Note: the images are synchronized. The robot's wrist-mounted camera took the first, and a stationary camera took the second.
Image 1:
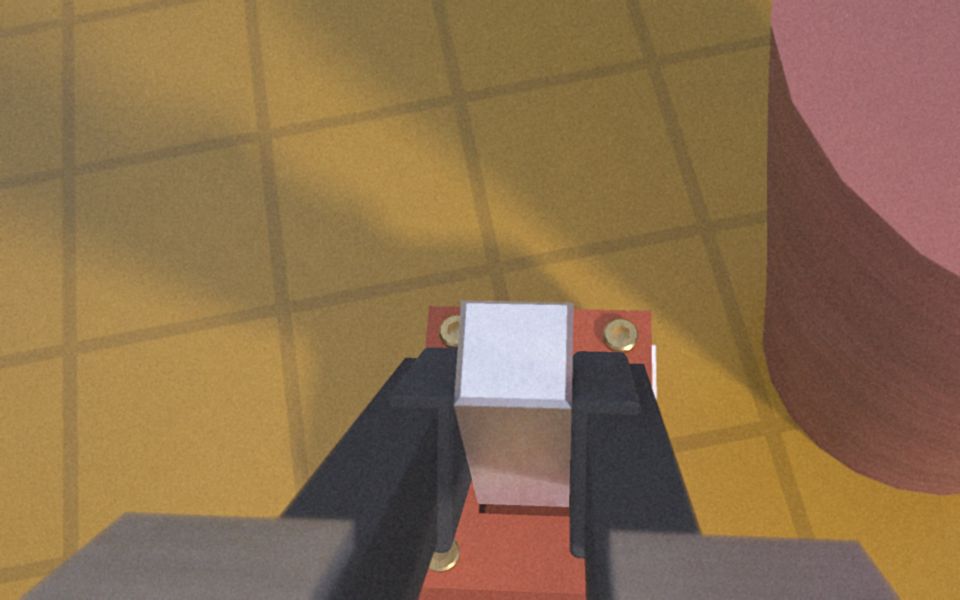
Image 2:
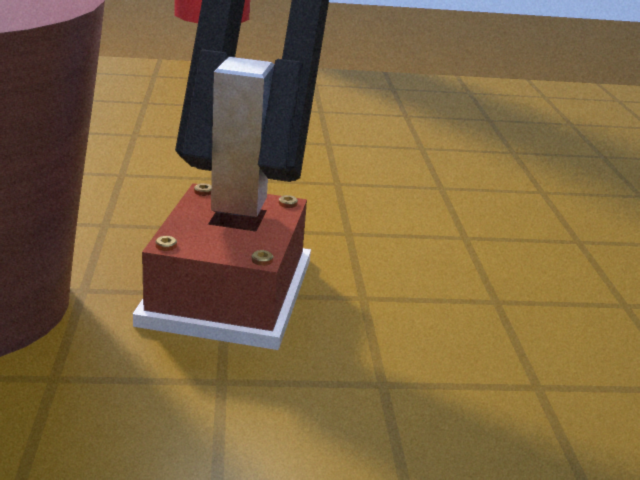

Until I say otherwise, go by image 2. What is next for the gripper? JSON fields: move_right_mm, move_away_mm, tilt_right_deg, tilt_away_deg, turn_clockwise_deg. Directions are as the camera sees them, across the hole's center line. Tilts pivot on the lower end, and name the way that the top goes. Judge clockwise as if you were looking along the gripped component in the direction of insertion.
{"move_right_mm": -0.3, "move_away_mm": -0.1, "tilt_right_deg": 0, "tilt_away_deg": 0, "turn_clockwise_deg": 0}
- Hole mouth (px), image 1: (527, 469)
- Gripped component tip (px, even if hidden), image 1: (525, 463)
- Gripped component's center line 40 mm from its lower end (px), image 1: (516, 368)
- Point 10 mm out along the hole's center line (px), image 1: (525, 450)
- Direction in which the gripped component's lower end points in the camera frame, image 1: [0.07, 0.45, 0.89]
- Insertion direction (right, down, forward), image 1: [0.07, 0.45, 0.89]
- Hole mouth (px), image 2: (237, 217)
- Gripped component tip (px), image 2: (239, 206)
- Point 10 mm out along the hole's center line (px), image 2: (239, 188)
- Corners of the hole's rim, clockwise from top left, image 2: (220, 203), (267, 210), (256, 231), (207, 224)
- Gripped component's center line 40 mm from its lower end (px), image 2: (244, 84)
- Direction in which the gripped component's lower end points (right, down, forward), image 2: [-0.08, 0.88, 0.47]
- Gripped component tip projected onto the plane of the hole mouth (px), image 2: (238, 217)
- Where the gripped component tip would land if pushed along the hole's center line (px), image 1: (525, 470)
